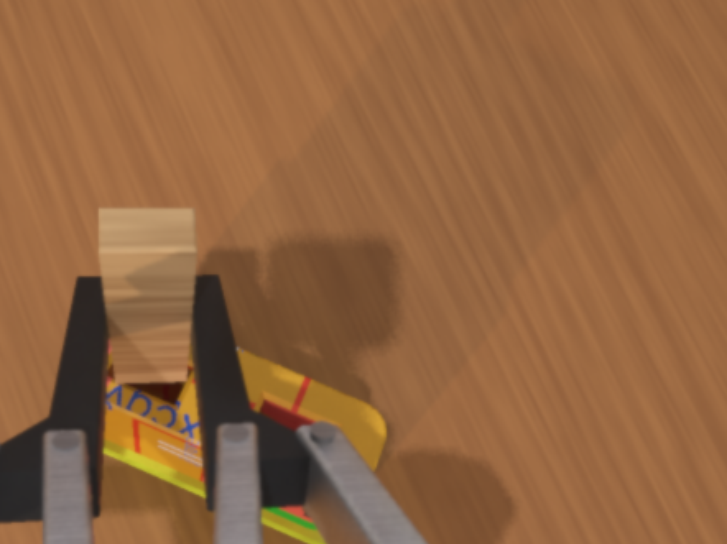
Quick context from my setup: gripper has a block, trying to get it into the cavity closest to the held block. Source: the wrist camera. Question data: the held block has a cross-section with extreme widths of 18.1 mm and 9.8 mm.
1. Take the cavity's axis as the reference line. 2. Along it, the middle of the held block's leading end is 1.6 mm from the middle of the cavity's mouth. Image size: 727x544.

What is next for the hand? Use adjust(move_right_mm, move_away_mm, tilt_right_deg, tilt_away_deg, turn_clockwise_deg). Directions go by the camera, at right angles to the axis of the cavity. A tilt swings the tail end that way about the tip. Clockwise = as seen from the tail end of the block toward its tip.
adjust(-0.3, -0.5, 0, -1, 27)
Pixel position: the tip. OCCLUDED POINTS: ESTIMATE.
(150, 365)
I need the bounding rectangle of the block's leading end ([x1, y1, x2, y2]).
[117, 349, 184, 382]
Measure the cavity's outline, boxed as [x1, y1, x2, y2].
[104, 335, 193, 404]
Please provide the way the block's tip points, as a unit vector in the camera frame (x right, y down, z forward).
[-0.13, 0.42, 0.90]
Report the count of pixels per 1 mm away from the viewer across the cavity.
3.6
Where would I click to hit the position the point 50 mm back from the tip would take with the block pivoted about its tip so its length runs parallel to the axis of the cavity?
(149, 279)
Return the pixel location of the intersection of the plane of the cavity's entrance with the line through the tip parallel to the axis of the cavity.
(150, 367)
